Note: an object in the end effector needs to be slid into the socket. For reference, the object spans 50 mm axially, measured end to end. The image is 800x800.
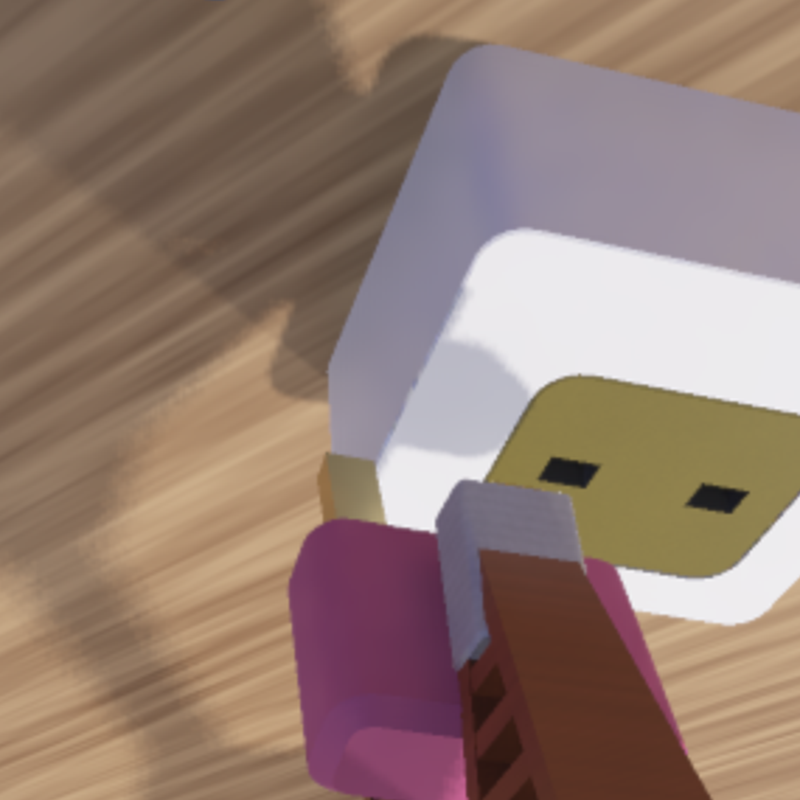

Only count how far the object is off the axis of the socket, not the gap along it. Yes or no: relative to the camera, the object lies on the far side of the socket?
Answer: No
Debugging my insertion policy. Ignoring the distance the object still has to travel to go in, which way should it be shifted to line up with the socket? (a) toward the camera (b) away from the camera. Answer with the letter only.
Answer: b
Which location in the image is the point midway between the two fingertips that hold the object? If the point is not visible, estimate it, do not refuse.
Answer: [456, 580]
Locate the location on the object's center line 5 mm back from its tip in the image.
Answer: [434, 505]
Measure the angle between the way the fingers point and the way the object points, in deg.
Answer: 11.8°
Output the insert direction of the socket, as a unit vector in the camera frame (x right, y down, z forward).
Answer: [0.02, -0.82, 0.57]
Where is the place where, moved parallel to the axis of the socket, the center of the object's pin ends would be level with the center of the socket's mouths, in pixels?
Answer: [422, 422]
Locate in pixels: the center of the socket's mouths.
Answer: [643, 485]
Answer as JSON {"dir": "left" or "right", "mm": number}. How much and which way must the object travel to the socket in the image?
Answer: {"dir": "right", "mm": 26.8}
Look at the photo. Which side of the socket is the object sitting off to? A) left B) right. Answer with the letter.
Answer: A
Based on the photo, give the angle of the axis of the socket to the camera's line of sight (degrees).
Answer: 50.3°
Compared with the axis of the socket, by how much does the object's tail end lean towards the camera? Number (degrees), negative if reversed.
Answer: 10.2
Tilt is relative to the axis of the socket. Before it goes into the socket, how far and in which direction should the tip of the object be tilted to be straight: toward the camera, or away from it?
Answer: 10.2° toward the camera
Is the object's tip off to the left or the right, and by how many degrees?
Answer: The left, 6.0°
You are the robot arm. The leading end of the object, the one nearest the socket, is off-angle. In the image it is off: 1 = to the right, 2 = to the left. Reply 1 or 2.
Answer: 2
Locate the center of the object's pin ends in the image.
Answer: [428, 481]
